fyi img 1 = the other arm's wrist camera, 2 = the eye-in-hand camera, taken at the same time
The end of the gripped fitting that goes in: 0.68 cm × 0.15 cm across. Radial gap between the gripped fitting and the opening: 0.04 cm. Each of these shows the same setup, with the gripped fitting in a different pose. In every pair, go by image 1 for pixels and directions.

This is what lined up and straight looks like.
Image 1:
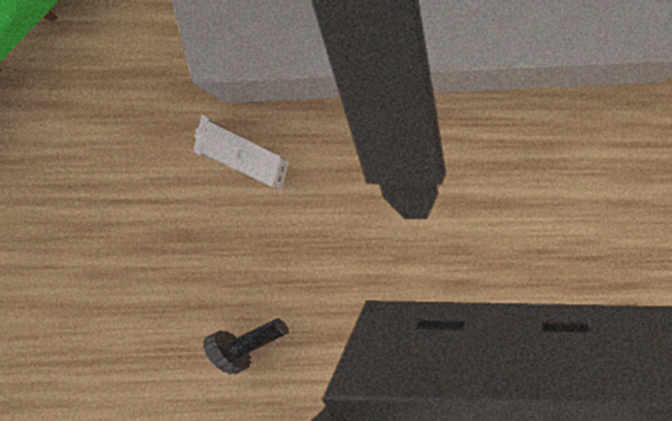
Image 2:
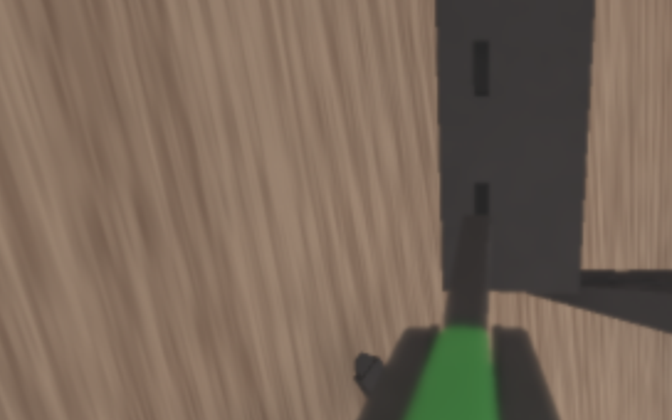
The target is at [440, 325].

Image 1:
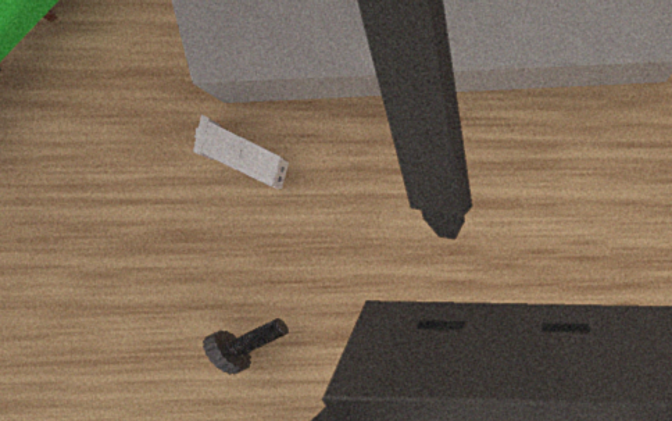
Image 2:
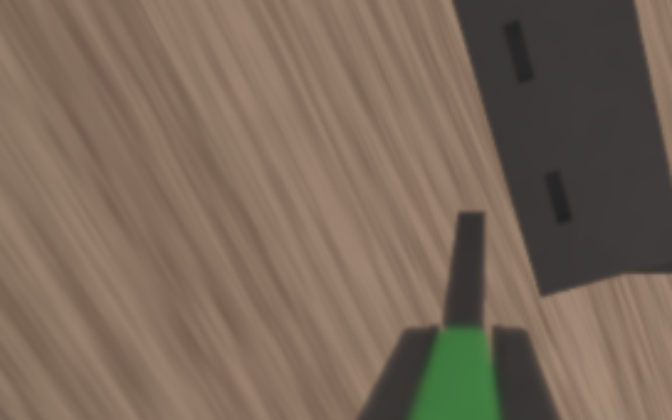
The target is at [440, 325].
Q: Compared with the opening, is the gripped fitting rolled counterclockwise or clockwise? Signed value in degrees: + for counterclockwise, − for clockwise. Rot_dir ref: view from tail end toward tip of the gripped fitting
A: -17
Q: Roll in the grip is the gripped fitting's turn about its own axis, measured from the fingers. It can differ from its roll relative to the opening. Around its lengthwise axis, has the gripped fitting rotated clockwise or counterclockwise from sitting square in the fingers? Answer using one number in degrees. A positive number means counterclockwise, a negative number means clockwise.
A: 0
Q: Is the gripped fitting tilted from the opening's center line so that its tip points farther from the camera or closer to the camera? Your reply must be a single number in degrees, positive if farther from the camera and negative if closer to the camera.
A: 0
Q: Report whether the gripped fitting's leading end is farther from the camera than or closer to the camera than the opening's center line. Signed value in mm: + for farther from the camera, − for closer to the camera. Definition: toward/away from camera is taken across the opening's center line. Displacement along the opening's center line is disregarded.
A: 11.9

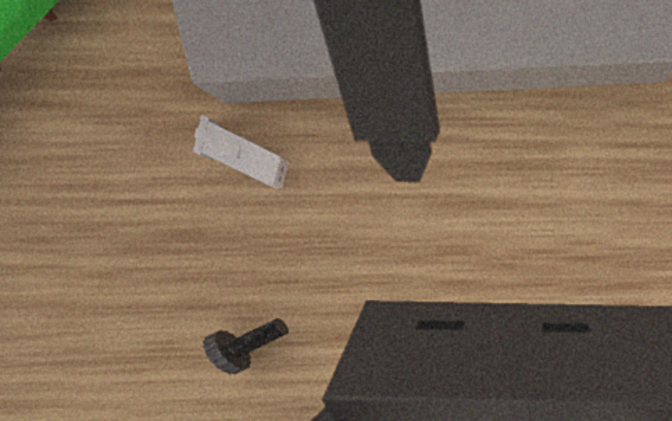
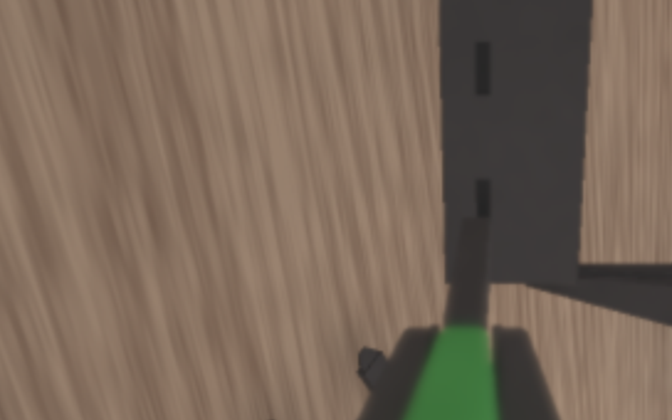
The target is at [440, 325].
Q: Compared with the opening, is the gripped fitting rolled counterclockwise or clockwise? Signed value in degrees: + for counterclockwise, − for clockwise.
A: 0
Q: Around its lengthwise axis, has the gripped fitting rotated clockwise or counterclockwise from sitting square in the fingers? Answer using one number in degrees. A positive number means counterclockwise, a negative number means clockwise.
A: 0
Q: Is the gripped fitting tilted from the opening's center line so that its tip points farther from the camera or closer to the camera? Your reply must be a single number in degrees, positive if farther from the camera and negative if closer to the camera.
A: 0
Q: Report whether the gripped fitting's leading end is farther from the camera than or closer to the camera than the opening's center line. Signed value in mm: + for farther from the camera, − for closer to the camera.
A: 0.1

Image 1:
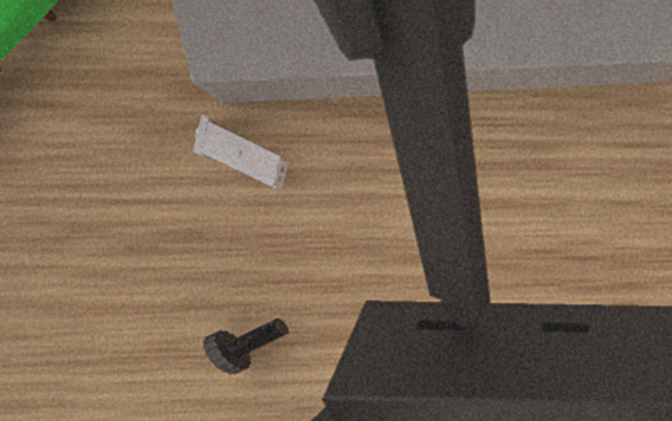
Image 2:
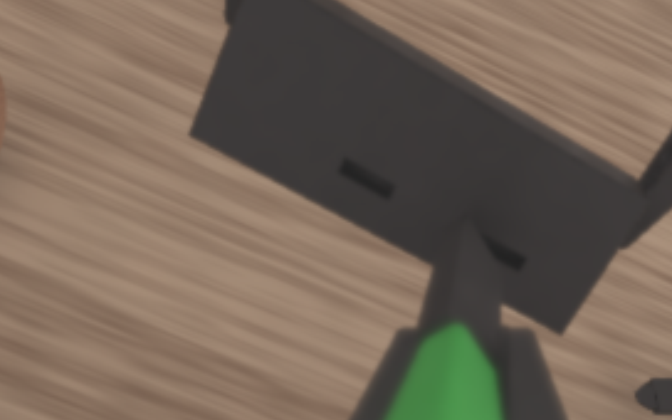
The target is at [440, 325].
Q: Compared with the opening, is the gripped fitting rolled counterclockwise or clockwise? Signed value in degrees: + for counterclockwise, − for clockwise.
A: -29
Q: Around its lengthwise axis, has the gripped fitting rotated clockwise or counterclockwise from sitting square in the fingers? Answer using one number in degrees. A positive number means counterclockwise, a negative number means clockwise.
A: 31
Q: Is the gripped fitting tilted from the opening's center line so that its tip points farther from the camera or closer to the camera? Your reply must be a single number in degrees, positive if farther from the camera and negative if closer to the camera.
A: 0
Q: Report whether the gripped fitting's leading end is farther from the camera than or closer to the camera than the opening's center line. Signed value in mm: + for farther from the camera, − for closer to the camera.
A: -1.1

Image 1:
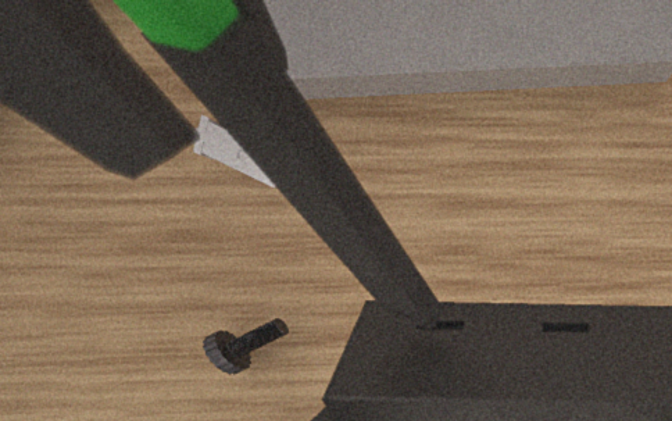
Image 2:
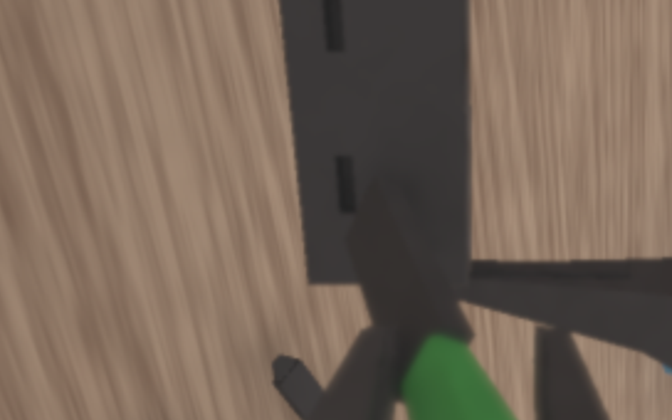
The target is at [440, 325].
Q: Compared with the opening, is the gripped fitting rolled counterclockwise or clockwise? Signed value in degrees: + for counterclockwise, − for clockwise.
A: -29
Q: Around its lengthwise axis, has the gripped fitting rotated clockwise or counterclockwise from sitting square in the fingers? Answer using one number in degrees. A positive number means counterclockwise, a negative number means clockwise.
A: -31
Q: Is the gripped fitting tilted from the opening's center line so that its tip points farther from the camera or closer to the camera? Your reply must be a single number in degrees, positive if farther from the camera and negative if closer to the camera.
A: 14
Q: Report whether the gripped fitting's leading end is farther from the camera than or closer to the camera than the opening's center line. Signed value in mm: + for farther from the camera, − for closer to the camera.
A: -2.3

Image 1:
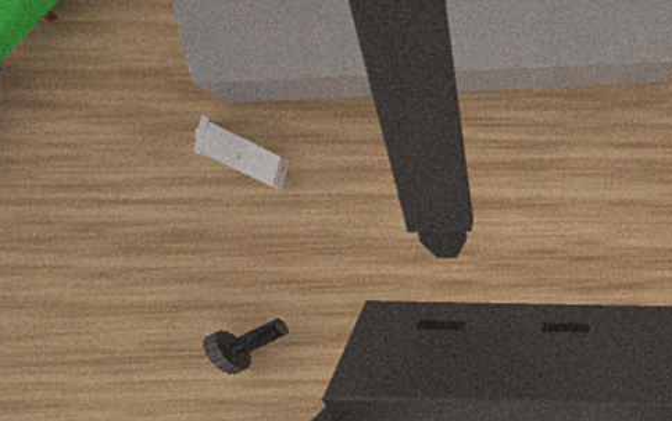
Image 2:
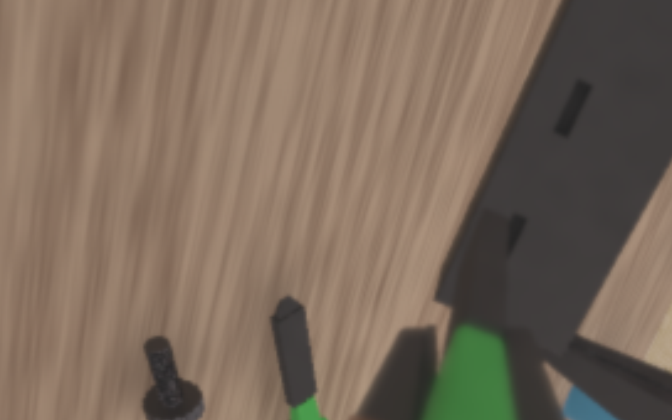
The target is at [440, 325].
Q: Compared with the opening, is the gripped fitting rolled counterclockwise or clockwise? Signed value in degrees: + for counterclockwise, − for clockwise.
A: 3
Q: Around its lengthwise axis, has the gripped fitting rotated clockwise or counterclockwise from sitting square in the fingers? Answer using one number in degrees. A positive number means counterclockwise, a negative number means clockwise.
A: -22
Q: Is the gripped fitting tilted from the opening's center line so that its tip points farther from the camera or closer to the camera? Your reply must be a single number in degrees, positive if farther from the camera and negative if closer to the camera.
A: 0
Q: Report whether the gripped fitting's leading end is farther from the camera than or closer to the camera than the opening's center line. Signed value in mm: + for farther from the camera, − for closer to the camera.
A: 4.0
